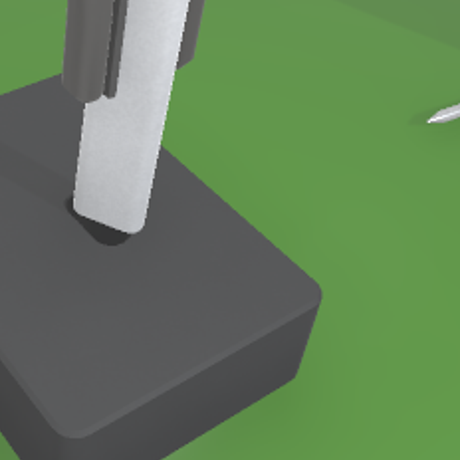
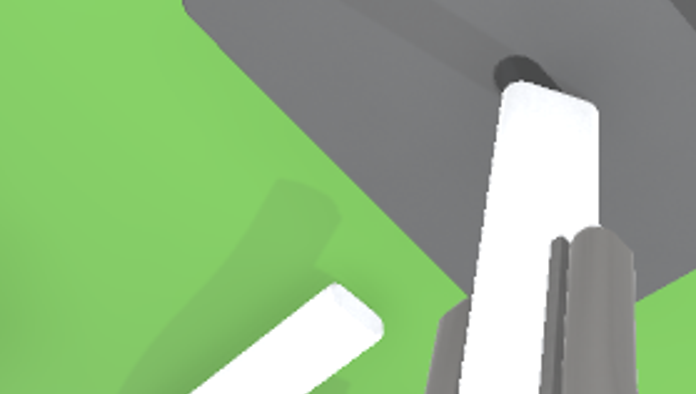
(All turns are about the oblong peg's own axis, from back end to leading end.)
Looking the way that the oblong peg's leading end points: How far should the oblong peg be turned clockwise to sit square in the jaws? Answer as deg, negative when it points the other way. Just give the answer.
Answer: 31

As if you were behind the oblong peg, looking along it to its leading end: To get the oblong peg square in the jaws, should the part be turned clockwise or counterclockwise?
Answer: Clockwise

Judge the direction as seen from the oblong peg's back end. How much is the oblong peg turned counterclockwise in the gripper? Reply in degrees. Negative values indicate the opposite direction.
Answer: 31
